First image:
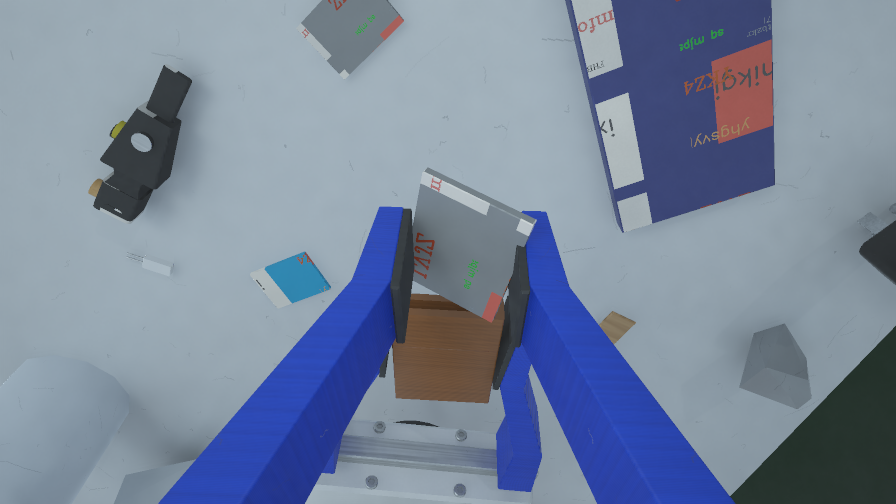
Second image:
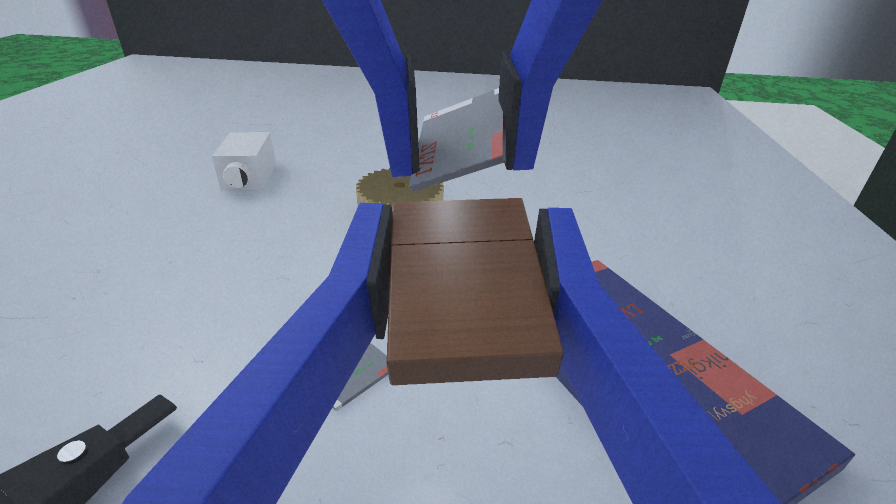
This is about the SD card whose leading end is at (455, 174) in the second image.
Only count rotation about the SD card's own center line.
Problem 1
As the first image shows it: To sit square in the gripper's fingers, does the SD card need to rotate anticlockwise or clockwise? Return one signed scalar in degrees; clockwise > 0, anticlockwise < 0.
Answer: -25
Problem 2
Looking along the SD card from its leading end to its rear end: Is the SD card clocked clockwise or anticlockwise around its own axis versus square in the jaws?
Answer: anticlockwise
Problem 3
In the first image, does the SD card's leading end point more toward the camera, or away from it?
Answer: away
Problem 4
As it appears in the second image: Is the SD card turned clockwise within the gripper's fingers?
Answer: no
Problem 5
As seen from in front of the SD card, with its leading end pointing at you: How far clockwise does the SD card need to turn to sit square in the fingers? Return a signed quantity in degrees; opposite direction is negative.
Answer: 25
